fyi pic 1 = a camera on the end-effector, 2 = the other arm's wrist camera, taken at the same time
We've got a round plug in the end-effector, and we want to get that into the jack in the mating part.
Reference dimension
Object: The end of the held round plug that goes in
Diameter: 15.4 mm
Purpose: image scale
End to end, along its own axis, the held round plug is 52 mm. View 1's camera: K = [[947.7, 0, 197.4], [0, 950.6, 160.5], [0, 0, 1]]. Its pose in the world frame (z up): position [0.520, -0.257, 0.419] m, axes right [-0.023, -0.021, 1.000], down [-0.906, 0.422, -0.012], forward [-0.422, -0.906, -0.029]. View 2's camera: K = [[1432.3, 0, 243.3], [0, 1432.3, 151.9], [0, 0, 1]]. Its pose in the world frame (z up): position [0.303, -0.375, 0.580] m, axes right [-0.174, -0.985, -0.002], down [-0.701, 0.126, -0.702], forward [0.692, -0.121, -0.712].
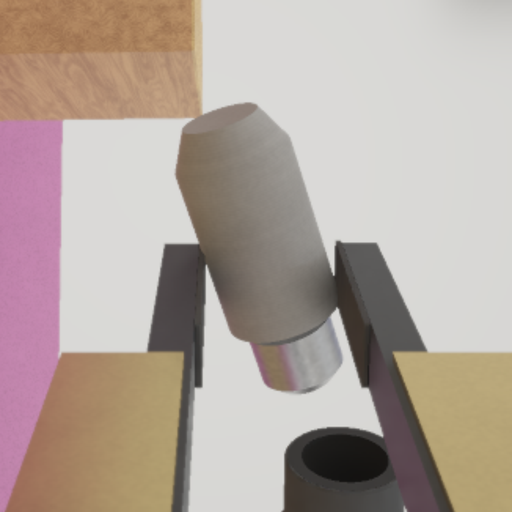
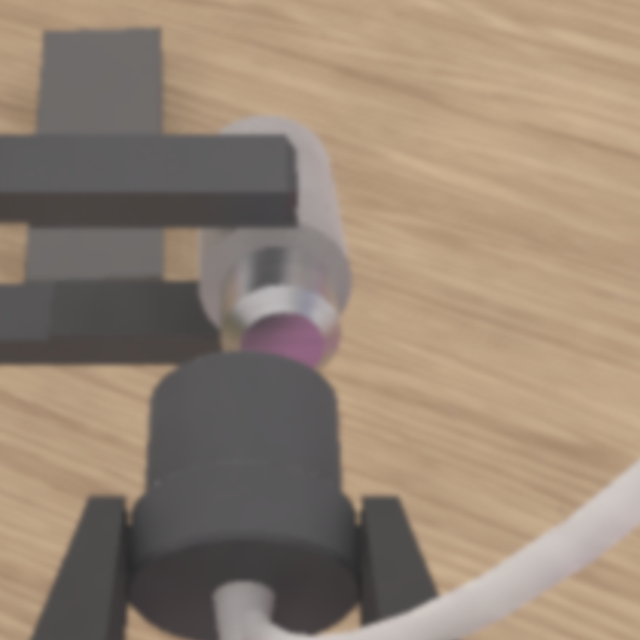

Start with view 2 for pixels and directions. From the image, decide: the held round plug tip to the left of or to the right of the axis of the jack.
Right
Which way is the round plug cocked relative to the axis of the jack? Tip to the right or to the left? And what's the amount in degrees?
2.5° right
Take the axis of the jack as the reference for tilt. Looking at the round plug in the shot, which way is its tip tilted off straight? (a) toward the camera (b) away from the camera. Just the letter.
a
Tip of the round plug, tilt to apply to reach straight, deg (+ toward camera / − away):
-17.5°
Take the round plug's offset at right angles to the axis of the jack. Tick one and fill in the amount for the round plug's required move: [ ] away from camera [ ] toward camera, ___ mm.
Toward camera, 7.0 mm
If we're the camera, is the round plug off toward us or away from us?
away from us
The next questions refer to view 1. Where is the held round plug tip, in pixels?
x=305, y=377
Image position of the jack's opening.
x=344, y=457
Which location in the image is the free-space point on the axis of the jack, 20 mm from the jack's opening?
x=348, y=357
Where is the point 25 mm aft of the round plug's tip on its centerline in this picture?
x=265, y=257
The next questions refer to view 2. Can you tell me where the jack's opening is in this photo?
x=243, y=405
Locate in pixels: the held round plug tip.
x=282, y=346
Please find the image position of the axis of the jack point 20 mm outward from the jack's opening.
x=243, y=272
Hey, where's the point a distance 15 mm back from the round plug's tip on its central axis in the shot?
x=275, y=281
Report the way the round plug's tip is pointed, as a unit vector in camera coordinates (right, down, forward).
[0.04, 0.47, -0.88]
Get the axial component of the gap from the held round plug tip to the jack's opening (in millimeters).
13.5
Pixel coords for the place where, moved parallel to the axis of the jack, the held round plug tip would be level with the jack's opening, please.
x=284, y=437
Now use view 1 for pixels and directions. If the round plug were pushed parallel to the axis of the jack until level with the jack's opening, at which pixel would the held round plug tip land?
x=304, y=442
